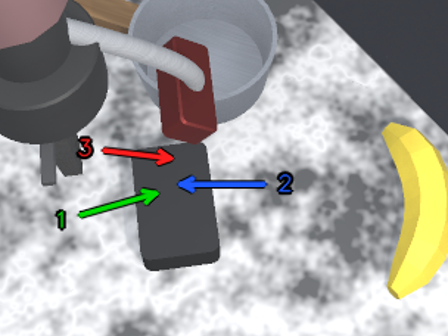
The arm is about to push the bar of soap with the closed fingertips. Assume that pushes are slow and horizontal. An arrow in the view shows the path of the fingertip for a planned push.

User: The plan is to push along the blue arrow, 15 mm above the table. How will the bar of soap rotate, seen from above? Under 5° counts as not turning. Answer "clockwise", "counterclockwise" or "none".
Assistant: counterclockwise

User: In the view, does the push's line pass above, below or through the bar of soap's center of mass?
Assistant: Above it

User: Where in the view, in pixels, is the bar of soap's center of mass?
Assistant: [175, 205]

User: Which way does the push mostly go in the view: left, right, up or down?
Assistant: left

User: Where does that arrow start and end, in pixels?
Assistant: From [264, 184] to [181, 184]
